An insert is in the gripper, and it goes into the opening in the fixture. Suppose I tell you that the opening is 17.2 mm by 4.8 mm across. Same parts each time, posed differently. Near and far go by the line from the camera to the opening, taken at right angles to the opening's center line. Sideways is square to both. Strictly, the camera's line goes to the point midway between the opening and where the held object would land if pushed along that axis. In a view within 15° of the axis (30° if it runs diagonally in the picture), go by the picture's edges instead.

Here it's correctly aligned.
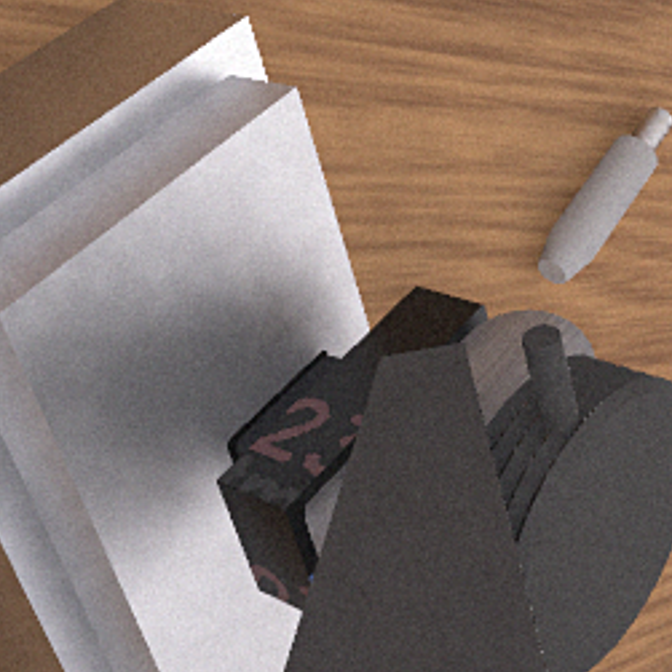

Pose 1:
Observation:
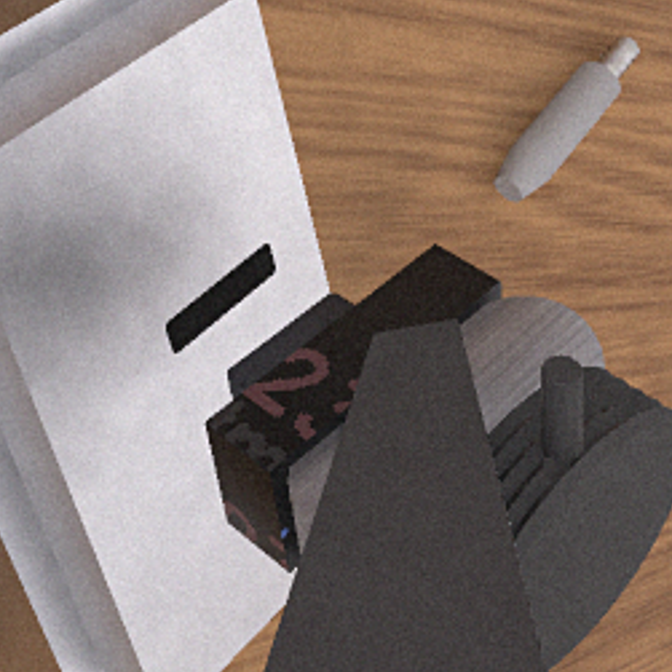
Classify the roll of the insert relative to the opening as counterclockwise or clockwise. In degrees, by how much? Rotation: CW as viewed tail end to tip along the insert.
0°
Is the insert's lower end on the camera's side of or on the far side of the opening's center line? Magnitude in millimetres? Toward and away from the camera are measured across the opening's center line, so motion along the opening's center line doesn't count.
camera's side, 1.2 mm
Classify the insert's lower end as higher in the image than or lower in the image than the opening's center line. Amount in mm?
lower, 1.9 mm
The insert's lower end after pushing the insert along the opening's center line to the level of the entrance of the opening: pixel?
(208, 309)
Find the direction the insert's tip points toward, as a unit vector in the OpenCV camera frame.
[-0.74, -0.37, 0.56]
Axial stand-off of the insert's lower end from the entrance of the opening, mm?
12.0 mm

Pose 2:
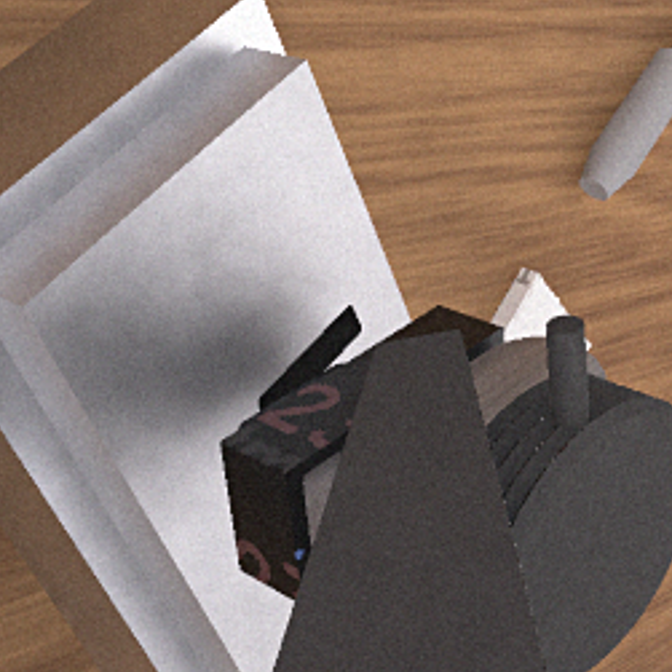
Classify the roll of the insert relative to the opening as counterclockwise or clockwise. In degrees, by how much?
clockwise, 18°
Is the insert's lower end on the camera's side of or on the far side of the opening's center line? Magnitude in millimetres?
camera's side, 4.2 mm
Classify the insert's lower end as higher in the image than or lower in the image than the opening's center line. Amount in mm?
lower, 5.3 mm
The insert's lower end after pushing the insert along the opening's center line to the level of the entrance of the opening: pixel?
(270, 397)
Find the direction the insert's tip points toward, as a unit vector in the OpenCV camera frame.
[-0.75, -0.17, 0.63]
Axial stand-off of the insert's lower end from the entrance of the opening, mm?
3.7 mm

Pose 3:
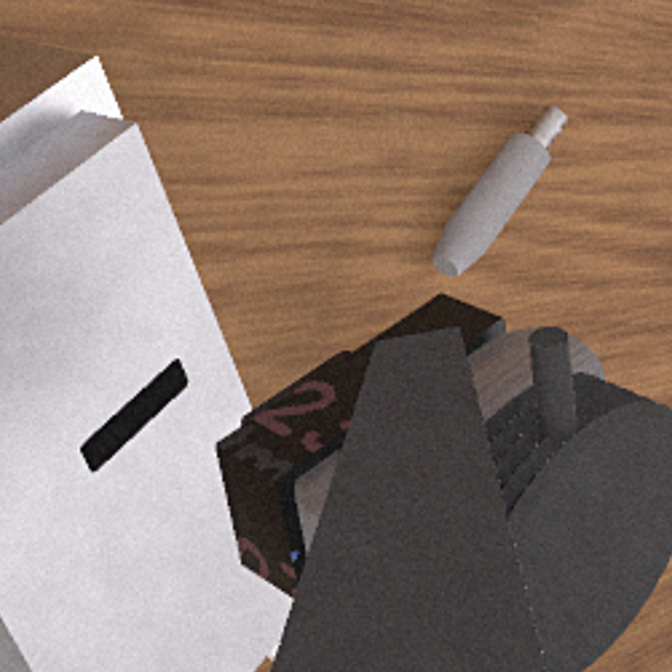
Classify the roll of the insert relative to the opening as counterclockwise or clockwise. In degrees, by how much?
clockwise, 9°
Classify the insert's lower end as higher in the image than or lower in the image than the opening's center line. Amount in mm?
higher, 8.7 mm
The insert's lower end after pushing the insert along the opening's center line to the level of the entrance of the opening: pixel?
(151, 342)
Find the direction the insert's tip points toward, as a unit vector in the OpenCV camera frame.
[-0.72, -0.21, 0.66]
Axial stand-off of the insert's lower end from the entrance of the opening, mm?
25.0 mm

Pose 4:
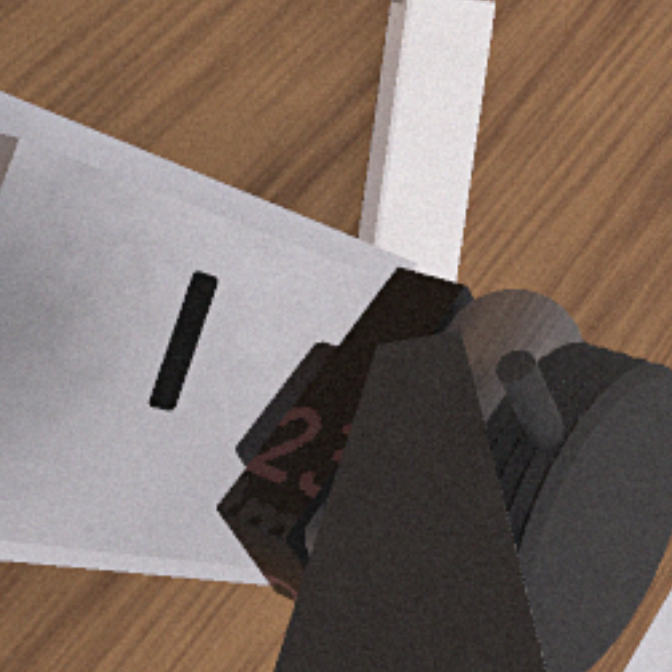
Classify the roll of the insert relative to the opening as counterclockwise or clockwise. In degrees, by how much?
clockwise, 30°
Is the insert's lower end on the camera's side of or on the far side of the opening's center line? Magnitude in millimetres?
camera's side, 2.1 mm
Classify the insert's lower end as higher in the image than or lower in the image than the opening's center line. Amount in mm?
lower, 3.0 mm
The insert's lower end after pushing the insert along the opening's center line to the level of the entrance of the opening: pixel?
(163, 360)
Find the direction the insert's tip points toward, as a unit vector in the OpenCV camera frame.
[-0.79, -0.15, 0.59]
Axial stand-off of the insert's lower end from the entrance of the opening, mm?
20.1 mm

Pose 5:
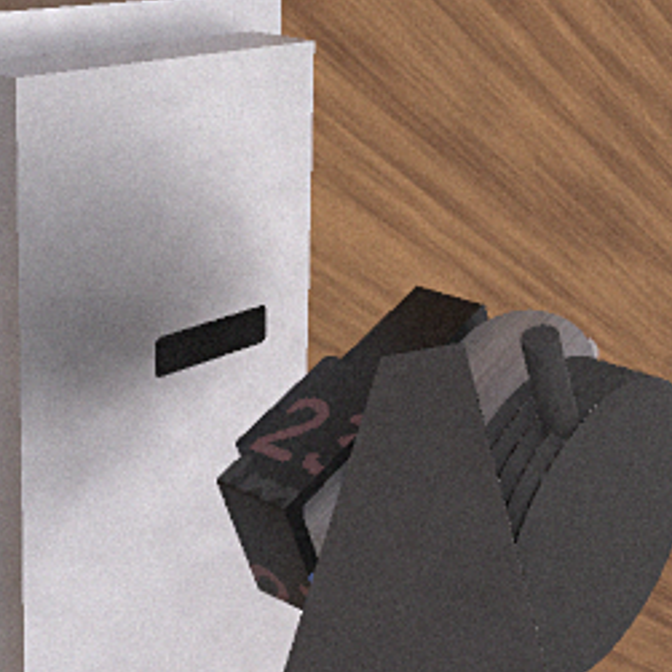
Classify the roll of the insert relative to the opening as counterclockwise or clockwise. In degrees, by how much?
counterclockwise, 23°
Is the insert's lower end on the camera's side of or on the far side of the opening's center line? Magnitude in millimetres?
far side, 5.0 mm
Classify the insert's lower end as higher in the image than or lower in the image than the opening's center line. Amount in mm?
lower, 4.5 mm
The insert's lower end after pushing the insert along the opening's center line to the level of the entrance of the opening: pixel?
(226, 387)
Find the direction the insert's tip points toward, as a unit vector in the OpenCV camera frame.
[-0.78, -0.14, 0.61]
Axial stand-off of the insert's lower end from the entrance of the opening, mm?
9.9 mm

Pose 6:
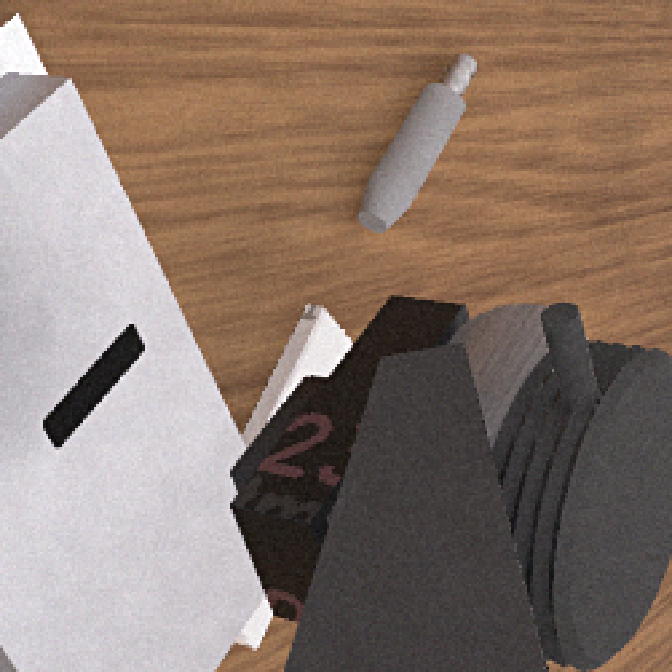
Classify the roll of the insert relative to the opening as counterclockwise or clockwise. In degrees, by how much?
clockwise, 4°
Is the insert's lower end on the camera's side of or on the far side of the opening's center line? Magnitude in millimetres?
far side, 3.0 mm
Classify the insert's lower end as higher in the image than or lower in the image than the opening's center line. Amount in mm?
lower, 0.7 mm
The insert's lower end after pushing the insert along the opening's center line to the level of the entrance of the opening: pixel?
(110, 394)
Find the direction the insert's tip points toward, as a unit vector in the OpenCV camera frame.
[-0.87, -0.04, 0.50]
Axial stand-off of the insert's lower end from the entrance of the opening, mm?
24.9 mm

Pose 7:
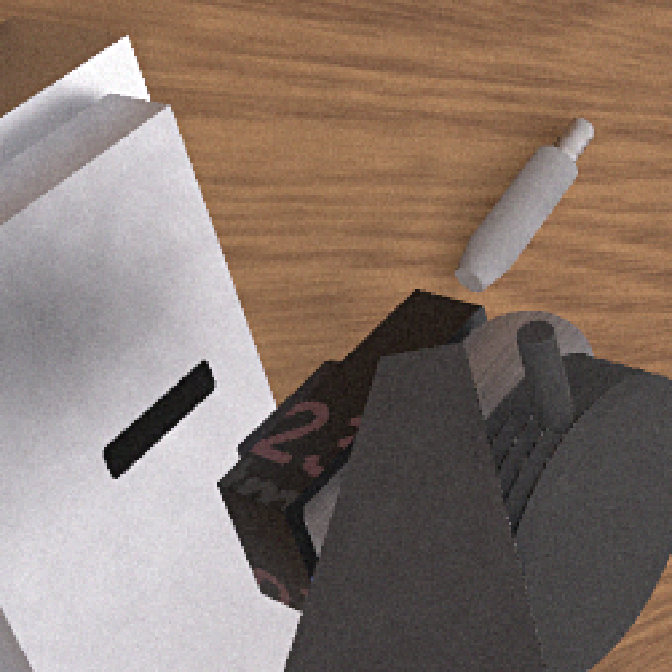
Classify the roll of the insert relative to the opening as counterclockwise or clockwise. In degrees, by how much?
0°
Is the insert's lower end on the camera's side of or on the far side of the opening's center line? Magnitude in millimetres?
far side, 3.7 mm
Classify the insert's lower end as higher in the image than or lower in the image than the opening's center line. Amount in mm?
higher, 5.4 mm
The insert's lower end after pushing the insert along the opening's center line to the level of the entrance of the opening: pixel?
(199, 382)
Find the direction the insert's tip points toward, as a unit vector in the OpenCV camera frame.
[-0.78, -0.12, 0.62]
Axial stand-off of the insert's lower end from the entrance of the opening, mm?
14.6 mm
